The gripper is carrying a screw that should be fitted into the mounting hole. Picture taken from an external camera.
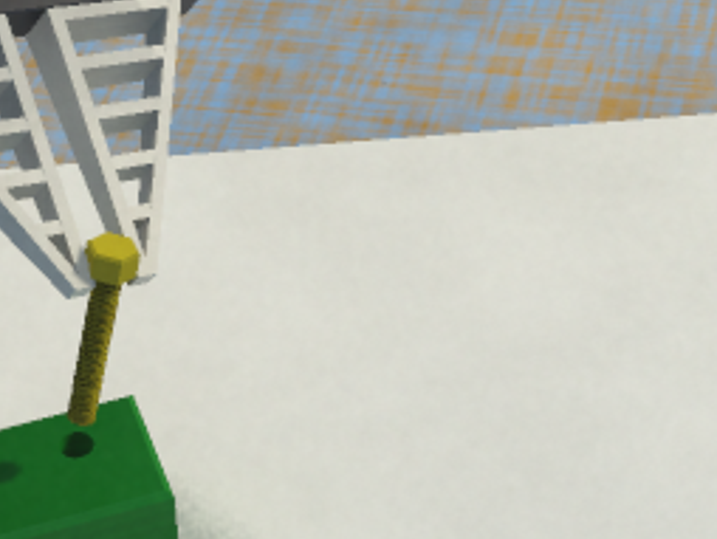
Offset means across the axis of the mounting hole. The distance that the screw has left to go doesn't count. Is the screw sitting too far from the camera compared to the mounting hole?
No

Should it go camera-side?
No.

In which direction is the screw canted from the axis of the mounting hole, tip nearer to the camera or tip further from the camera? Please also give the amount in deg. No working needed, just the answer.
8 deg nearer

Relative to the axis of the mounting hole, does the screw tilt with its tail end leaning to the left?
No

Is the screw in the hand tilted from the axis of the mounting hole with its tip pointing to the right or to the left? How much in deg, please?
14 deg left
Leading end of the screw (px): [80, 417]
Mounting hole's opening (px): [76, 444]
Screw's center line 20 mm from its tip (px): [96, 339]
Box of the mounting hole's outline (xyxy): [59, 431, 93, 458]
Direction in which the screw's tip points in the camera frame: [-0.22, 0.82, 0.54]
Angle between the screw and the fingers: 59 deg
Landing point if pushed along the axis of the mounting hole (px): [85, 455]
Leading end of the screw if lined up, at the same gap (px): [71, 406]
